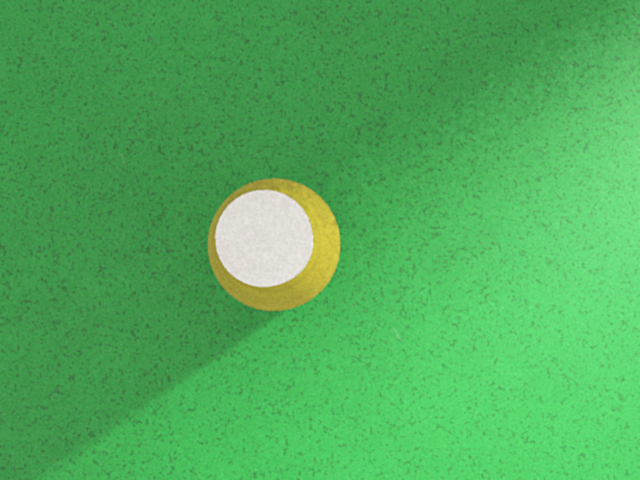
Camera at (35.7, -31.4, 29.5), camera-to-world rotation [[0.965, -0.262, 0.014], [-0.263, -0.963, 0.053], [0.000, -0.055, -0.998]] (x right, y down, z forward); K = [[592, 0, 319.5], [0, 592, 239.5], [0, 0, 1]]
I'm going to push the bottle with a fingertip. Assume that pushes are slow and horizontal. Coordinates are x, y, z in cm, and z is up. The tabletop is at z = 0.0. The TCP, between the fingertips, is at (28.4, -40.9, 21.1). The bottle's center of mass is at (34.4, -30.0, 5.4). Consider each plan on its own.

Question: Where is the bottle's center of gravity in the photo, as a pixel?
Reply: (280, 248)

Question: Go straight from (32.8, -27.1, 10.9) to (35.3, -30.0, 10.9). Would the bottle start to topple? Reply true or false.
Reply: true

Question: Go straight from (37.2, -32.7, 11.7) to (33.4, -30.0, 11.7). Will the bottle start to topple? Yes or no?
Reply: Yes
